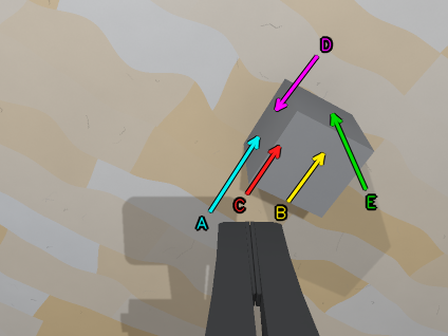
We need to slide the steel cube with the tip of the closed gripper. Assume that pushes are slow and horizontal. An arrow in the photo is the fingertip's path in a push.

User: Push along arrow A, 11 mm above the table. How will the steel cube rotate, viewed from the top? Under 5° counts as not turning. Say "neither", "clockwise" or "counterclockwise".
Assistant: clockwise

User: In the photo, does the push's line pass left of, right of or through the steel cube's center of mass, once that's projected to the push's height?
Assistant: Left of it

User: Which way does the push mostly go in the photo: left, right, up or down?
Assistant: up

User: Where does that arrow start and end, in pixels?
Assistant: From (210, 210) to (257, 138)
